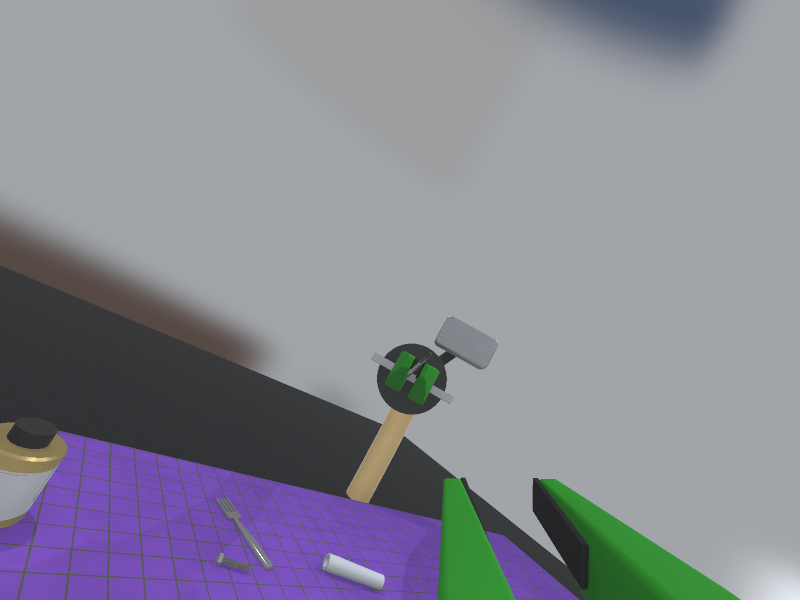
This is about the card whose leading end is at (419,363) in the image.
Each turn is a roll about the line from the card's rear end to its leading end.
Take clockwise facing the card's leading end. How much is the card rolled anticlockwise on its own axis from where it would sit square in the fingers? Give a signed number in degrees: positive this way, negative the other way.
-20

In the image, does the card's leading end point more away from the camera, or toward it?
toward
